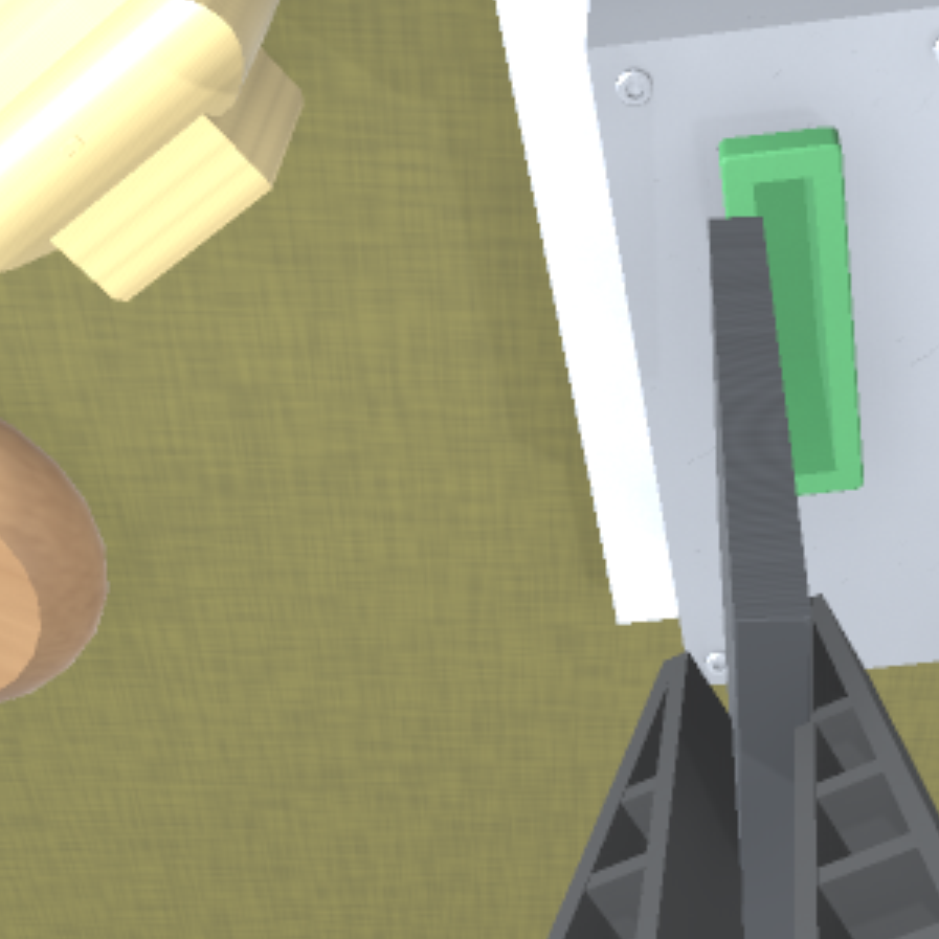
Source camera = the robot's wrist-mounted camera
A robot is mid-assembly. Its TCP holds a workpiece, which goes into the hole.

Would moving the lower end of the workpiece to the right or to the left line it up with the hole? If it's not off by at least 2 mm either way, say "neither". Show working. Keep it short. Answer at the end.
Tip at x=739, y=379, hole at x=797, y=336
Gap along the axis ≈ 14.8 mm
Pushed straight in, it lands at x=734, y=323
Its miss has a component of 61.1 px to the left
Scale that way ≈ 7.16 px/mm
Offset = 61.1 / 7.16 = 8.5 mm
=> right
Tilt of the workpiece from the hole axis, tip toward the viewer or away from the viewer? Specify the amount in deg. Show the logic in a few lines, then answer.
Tip at x=739, y=379
50 mm back along its center line: x=757, y=606
If it were straight, that would be at x=759, y=620
The difference has a component of 13.5 px toward the viewer
At about 7.04 px/mm, that's 13.5 / 7.04 = 1.9 mm
Its tail end leans asin(1.9 / 50) = 2° that way, so its tip points away from the viewer
=> 2° away
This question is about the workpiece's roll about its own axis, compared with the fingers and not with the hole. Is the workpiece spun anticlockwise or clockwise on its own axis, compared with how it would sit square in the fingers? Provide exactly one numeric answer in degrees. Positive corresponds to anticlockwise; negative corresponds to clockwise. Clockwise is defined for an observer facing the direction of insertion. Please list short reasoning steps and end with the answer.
Across its tip, its midline runs from x=713, y=380 to x=764, y=378
Square in the fingers, that would run from x=716, y=390 to x=761, y=368
So it's rolled about 26° clockwise
=> -26
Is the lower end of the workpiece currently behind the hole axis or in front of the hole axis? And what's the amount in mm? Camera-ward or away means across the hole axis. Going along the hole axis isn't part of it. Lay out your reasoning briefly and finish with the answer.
Tip at x=739, y=379, hole at x=797, y=336
Gap along the axis ≈ 14.8 mm
Pushed straight in, it lands at x=734, y=323
Its miss has a component of 20.9 px toward the viewer
Scale that way ≈ 6.3 px/mm
Offset = 20.9 / 6.3 = 3.3 mm
=> 3.3 mm in front
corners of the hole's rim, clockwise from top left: x=752, y=183, x=813, y=176, x=836, y=471, x=783, y=477
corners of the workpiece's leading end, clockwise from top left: x=708, y=217, x=762, y=215, x=766, y=521, x=718, y=523
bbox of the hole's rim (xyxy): [752, 176, 836, 477]
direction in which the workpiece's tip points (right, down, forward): [-0.04, -0.62, 0.78]
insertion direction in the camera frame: [-0.04, -0.65, 0.76]
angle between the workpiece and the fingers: 6°
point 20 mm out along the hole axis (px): x=808, y=414
